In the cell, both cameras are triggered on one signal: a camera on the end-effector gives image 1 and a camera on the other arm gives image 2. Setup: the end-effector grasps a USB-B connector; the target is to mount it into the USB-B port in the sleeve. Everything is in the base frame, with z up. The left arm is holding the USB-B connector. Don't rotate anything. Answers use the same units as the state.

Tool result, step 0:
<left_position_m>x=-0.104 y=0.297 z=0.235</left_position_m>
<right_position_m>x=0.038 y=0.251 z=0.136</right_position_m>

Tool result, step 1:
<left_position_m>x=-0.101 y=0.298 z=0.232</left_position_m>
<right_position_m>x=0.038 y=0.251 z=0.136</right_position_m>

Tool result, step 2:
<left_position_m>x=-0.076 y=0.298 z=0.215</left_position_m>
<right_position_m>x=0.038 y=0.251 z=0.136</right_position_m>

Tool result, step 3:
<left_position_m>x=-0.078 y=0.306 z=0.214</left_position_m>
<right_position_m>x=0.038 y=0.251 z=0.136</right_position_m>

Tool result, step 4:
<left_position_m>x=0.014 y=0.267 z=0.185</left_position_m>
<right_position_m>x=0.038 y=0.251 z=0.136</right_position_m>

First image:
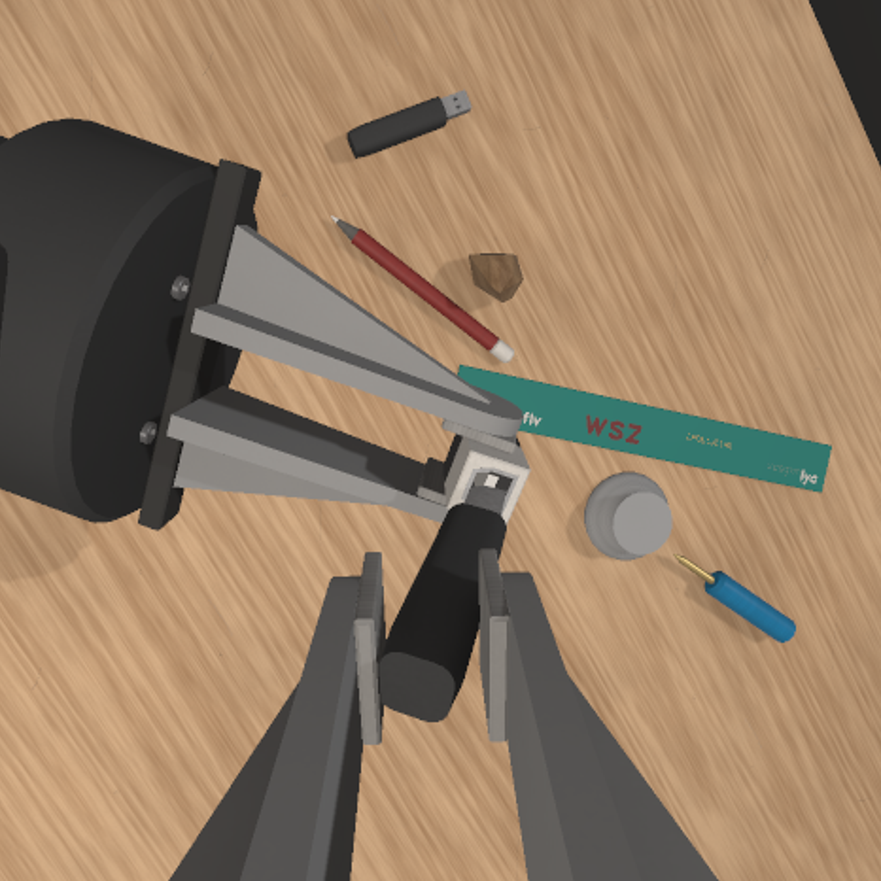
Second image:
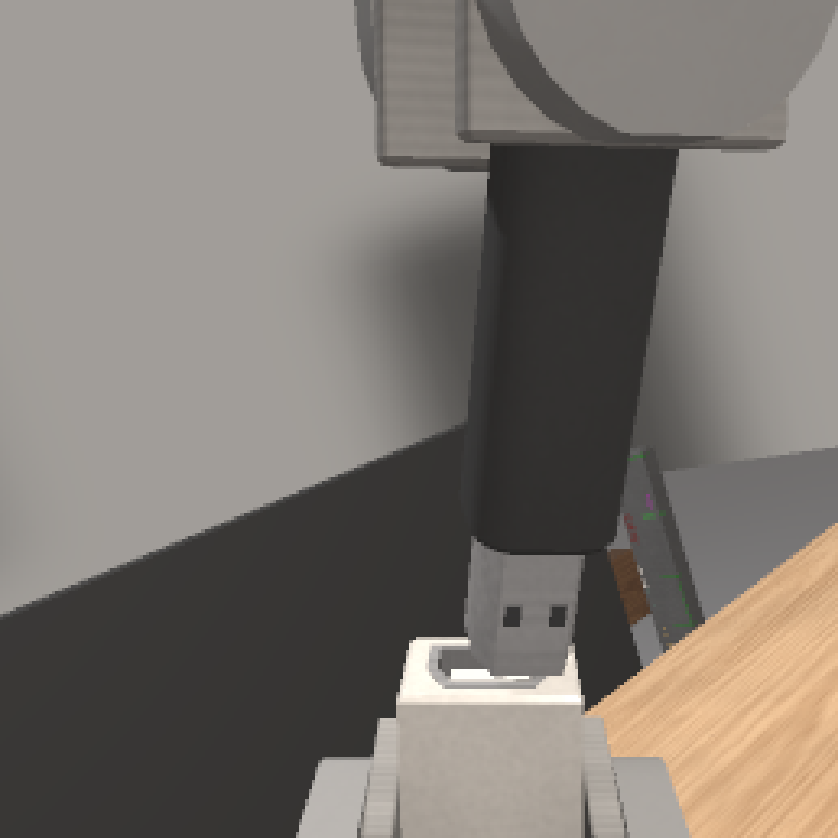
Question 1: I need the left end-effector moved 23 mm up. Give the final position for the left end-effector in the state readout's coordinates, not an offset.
x=0.014 y=0.267 z=0.208
